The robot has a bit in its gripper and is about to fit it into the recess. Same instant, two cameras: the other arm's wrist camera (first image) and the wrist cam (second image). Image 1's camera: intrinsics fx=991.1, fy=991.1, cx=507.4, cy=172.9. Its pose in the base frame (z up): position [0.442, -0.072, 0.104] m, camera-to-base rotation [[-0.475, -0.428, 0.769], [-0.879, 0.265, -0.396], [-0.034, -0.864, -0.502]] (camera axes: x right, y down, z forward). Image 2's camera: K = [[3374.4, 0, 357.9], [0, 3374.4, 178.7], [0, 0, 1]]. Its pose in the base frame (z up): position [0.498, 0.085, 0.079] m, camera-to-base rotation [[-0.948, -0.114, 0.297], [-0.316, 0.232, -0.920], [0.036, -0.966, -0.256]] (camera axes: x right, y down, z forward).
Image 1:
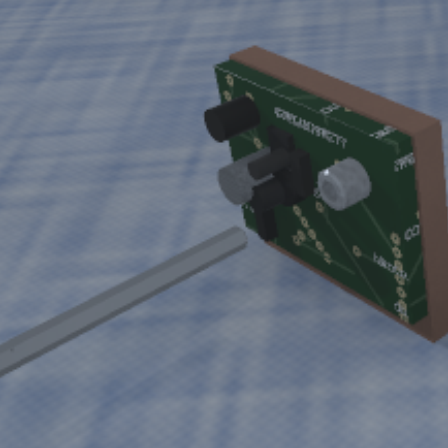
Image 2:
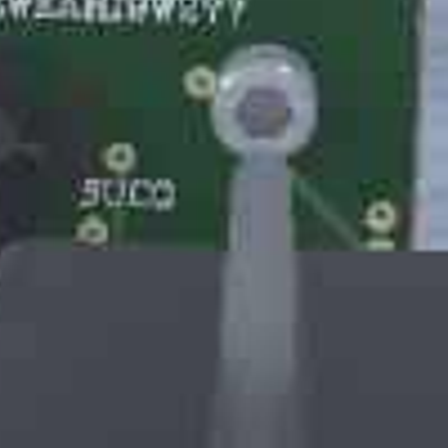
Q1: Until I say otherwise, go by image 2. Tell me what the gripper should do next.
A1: It's lined up and straight, so slide it straight in.
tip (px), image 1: (241, 235)
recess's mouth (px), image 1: (329, 191)
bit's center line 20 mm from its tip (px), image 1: (107, 305)
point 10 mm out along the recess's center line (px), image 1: (274, 220)
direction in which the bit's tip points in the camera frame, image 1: [0.67, -0.39, 0.63]
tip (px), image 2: (262, 174)
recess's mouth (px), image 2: (264, 113)
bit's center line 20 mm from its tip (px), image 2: (259, 274)
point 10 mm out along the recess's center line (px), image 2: (262, 153)
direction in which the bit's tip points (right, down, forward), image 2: [-0.02, -0.26, 0.97]
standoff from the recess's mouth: 15 mm
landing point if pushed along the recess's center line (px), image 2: (264, 110)
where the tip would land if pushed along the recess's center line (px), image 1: (329, 190)
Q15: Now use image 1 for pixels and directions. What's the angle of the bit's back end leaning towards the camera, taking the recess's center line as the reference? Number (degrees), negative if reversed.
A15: 0
